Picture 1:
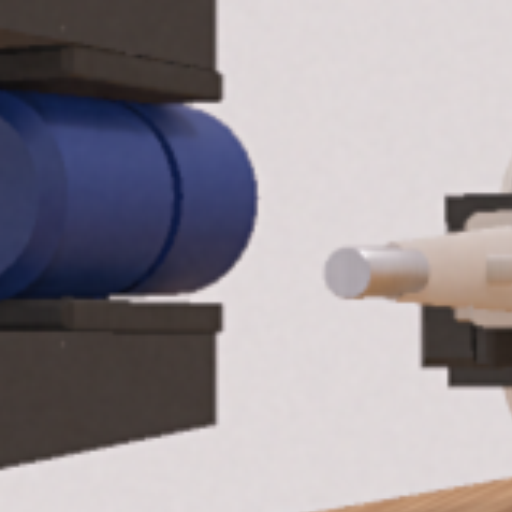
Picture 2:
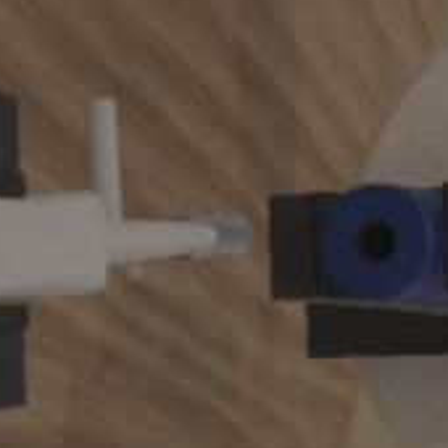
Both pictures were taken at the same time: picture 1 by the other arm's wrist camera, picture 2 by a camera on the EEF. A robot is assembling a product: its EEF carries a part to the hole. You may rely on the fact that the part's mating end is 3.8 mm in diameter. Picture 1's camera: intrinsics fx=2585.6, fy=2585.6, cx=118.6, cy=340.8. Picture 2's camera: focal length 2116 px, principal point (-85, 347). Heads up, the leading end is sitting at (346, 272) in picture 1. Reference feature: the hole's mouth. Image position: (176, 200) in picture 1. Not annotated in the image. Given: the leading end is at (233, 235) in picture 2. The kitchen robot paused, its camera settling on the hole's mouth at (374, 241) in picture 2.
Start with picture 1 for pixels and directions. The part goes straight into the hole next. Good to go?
No. Swing the part's rear end 3° to the near side, pivoting on its leading end. Shift the part 0.5 cm toward the top of the picture. Then slide it straight in.
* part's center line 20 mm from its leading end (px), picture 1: (442, 270)
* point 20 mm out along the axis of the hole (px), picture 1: (316, 203)
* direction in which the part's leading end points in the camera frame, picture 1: [-0.45, 0.03, -0.89]
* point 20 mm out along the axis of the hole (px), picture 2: (303, 233)
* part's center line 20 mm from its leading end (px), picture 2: (141, 240)
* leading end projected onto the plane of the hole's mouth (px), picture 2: (328, 245)
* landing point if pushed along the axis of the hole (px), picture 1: (176, 278)
